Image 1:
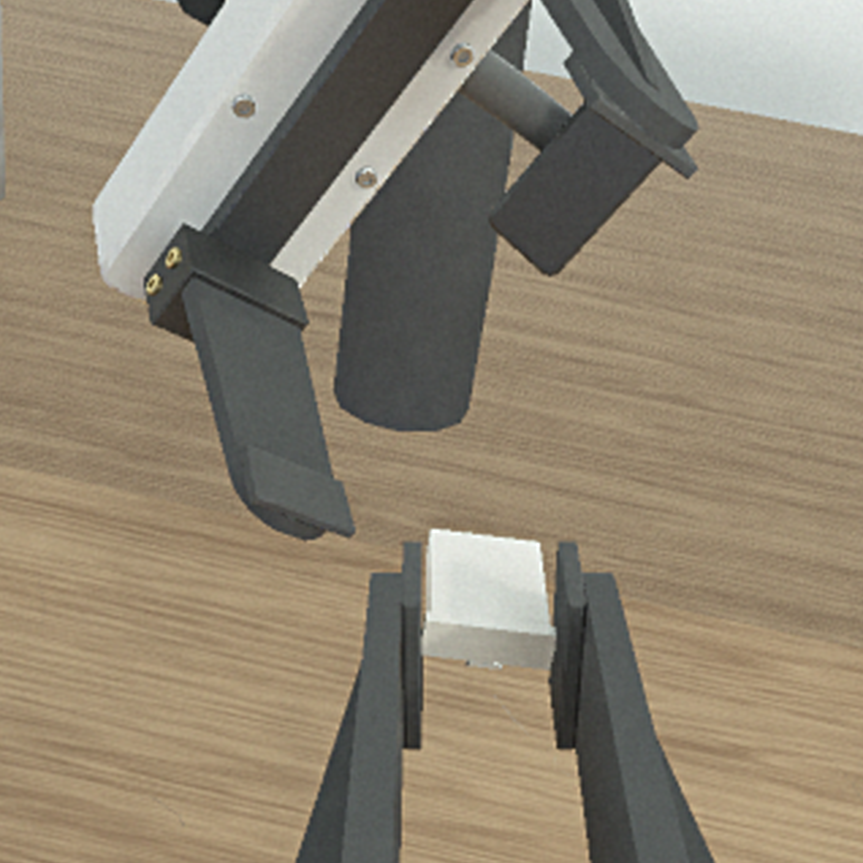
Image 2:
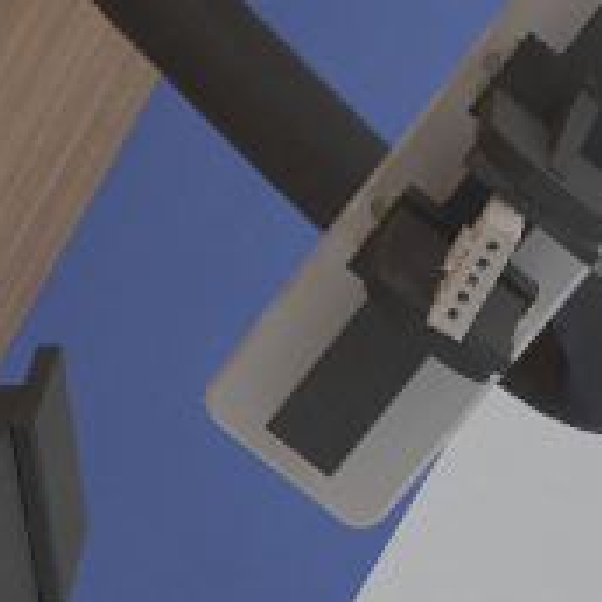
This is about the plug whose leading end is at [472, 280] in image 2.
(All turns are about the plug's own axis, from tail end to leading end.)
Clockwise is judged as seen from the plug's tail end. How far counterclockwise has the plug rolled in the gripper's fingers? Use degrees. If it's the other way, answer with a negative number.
-9

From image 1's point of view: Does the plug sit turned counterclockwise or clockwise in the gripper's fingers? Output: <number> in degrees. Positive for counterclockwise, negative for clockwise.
-9

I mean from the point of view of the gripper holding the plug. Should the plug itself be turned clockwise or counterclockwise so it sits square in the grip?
Counterclockwise
